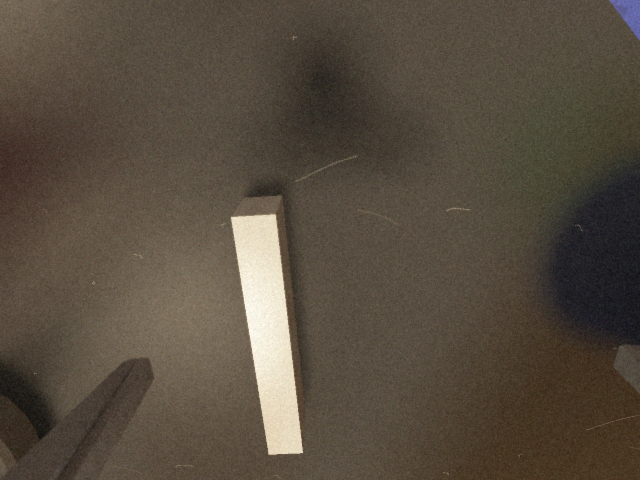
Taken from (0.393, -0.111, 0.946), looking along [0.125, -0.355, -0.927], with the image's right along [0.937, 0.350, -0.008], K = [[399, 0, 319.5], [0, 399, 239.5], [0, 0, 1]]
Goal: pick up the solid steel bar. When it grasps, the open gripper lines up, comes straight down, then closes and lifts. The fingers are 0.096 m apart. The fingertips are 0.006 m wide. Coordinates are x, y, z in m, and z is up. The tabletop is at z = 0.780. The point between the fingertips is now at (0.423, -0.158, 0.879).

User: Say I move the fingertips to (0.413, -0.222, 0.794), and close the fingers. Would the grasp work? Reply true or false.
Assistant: true

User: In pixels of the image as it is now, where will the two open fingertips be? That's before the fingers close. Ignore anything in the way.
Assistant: (174, 342) and (383, 336)
